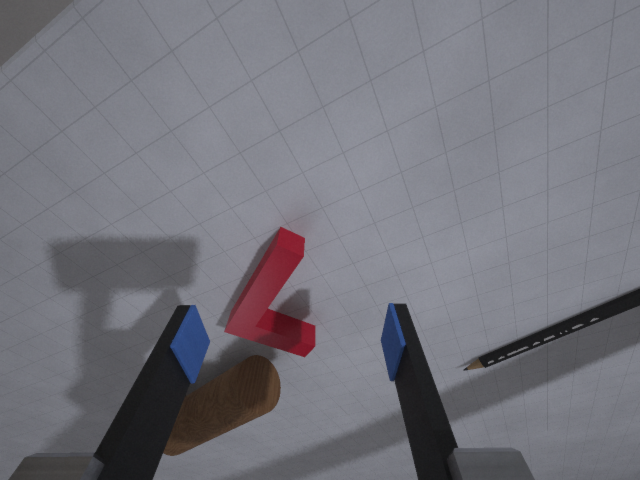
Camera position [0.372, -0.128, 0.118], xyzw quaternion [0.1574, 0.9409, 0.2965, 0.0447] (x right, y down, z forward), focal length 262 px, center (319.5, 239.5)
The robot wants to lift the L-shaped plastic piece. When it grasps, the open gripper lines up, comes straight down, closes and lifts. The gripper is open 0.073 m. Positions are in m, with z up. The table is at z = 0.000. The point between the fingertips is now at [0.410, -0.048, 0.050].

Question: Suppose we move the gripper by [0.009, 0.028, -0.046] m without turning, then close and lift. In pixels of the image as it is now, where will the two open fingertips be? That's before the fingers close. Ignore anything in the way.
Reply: [243, 291] and [362, 290]

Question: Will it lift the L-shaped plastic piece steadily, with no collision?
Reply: No.

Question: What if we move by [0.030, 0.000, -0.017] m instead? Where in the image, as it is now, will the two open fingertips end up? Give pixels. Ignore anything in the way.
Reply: [161, 307] and [313, 306]

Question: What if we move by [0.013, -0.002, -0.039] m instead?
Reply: [206, 264] and [343, 263]

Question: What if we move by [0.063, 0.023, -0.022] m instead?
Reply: [143, 340] and [272, 339]

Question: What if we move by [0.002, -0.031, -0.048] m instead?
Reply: [197, 205] and [346, 204]

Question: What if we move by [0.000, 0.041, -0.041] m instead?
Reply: [264, 308] and [382, 307]
